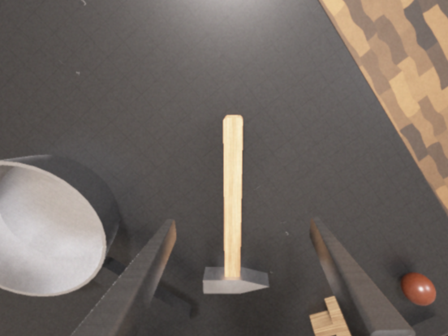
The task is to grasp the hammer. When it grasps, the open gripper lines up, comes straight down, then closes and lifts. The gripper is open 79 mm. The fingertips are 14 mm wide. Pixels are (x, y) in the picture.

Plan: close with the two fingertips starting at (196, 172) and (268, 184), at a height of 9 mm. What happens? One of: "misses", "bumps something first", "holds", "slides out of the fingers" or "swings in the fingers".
swings in the fingers
